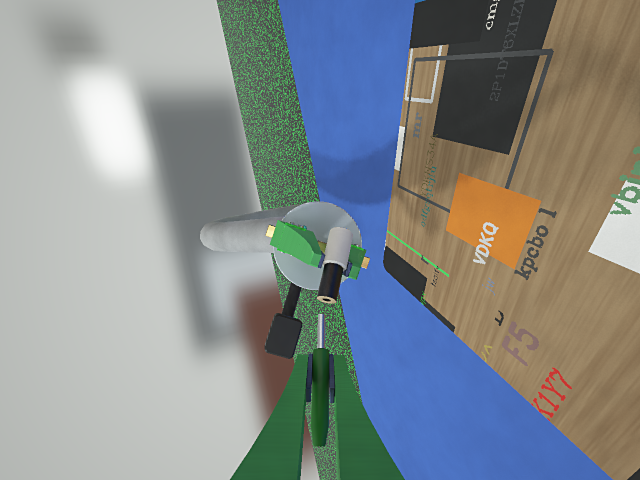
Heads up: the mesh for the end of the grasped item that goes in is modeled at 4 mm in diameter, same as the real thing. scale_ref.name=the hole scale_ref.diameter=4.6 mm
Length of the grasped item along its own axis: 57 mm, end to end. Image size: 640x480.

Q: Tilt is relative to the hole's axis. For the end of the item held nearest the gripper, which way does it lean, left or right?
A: right
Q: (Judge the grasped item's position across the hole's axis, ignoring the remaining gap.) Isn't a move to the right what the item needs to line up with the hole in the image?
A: Yes
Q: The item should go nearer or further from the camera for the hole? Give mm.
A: Nearer, 5 mm.
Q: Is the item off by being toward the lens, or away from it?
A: Away from the lens, 5 mm.
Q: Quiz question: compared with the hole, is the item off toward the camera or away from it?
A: Away from it
